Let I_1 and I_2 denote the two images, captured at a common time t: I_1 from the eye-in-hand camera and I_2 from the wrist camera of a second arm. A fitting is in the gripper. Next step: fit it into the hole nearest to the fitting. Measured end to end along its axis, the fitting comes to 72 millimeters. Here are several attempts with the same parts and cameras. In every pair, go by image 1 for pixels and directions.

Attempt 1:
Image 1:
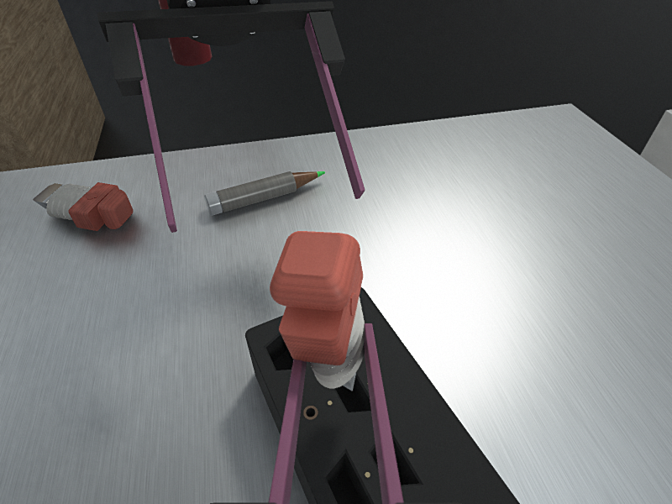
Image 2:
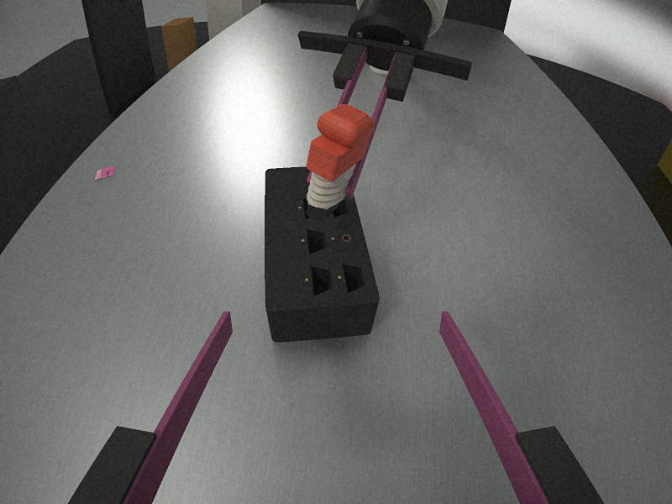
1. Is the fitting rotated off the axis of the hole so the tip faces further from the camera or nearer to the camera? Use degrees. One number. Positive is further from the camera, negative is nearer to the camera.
4

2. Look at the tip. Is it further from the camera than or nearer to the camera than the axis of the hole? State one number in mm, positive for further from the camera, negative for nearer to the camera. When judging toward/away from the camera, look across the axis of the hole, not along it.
-1.2

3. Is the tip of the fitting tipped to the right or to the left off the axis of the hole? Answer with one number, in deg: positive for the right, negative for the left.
9

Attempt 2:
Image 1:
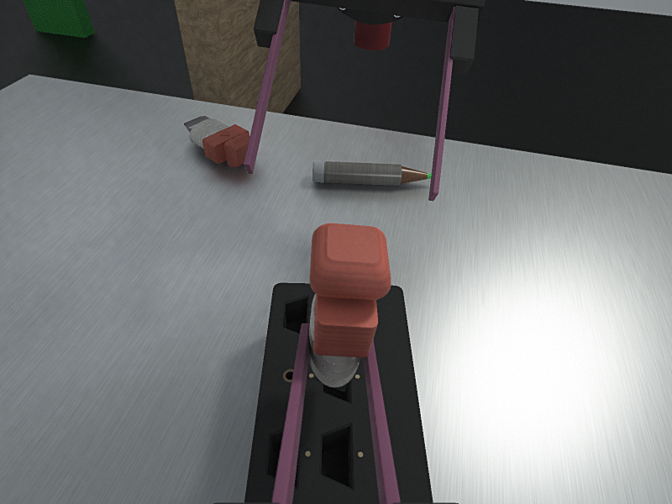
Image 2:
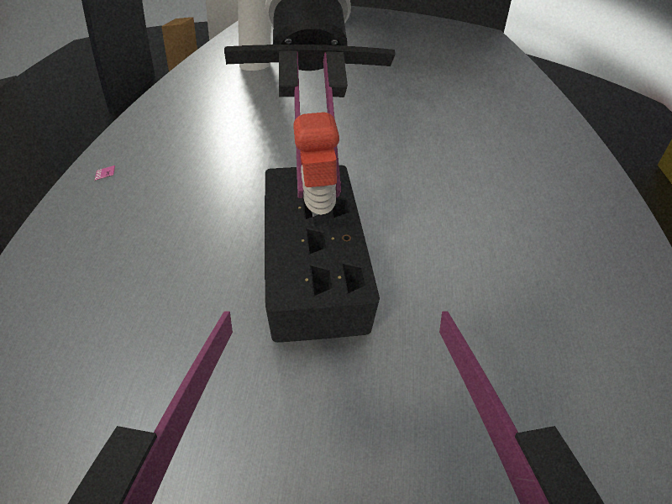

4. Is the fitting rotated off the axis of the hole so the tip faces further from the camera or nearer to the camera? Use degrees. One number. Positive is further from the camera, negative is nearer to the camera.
0

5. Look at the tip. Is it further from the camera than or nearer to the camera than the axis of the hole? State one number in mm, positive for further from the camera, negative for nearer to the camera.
-6.2

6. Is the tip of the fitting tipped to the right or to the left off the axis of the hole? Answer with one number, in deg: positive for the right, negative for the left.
-4

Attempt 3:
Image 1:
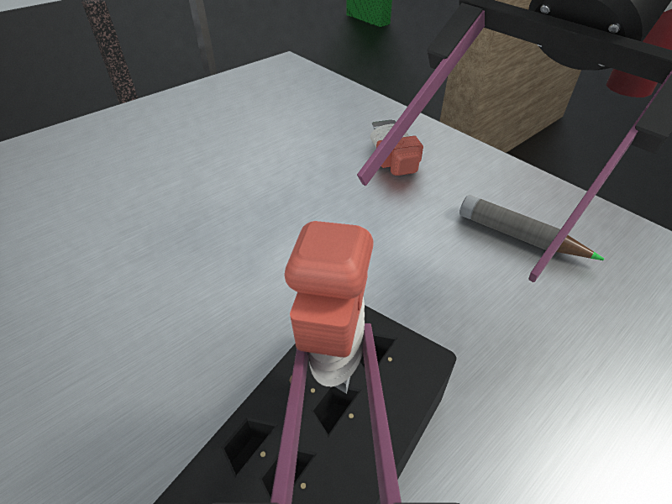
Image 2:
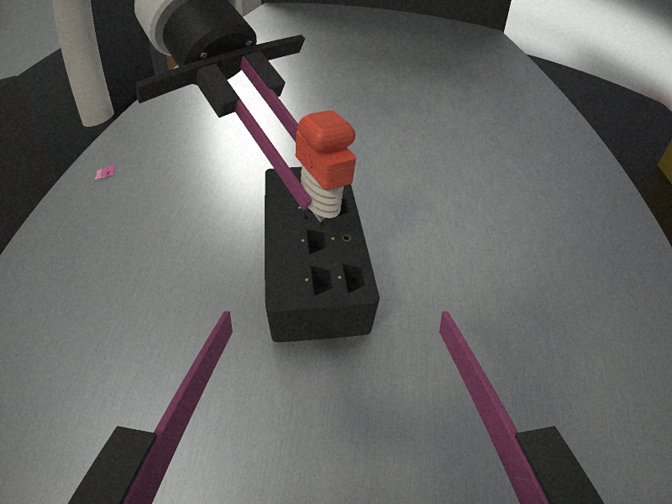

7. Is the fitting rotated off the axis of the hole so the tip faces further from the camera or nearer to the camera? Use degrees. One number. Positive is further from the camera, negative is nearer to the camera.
-1

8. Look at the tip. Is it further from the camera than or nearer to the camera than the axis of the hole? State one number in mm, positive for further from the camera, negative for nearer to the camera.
3.9

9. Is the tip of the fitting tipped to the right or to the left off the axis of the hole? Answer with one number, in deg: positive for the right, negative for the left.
3
